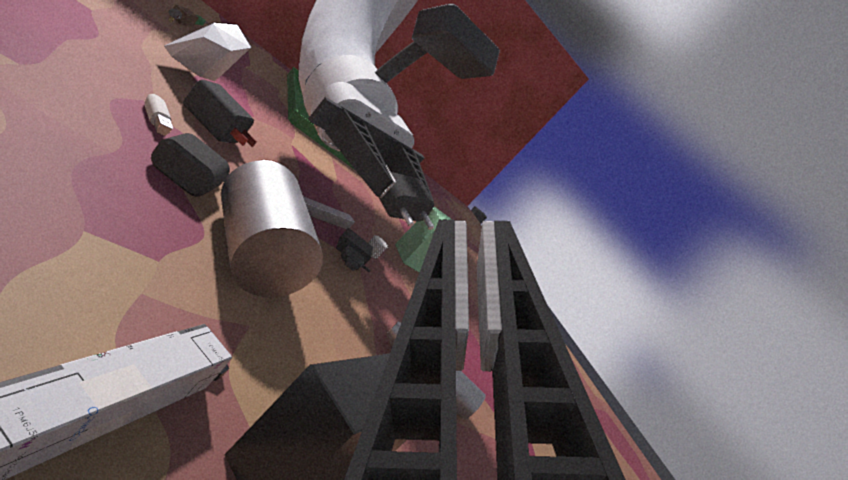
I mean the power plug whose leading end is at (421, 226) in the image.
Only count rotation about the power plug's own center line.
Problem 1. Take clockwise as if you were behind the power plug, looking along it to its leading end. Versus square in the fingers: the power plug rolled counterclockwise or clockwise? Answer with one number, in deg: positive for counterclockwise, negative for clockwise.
-12.8
